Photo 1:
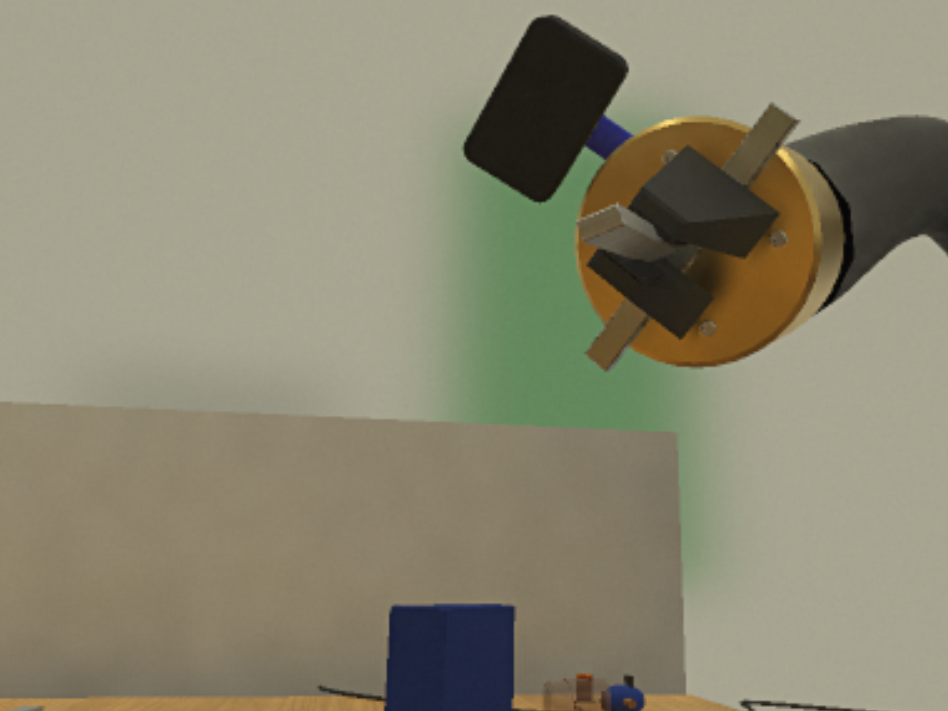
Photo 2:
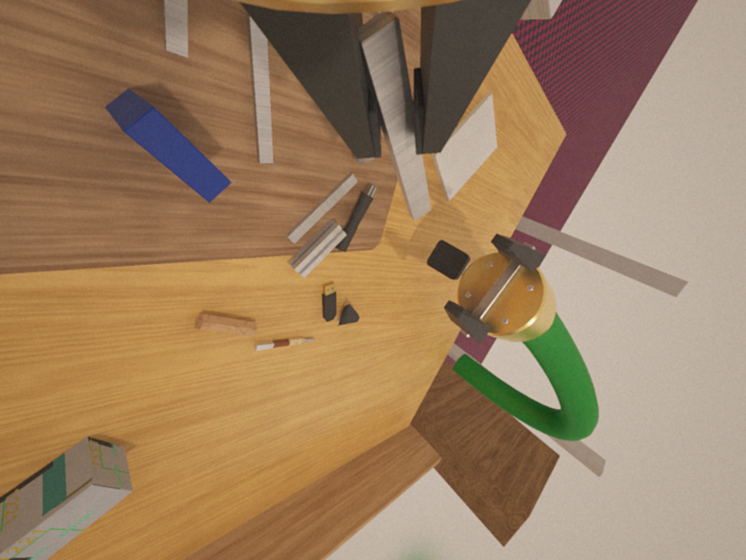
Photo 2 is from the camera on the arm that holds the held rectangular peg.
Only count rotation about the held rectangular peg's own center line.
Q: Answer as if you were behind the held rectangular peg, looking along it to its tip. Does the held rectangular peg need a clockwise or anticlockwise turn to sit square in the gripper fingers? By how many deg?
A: 30° clockwise
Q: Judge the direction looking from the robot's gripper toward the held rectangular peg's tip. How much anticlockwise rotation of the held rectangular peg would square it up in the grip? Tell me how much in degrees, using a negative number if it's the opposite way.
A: -30
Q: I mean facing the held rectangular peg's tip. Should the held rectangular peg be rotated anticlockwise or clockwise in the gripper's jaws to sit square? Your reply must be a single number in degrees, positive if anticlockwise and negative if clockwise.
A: +30
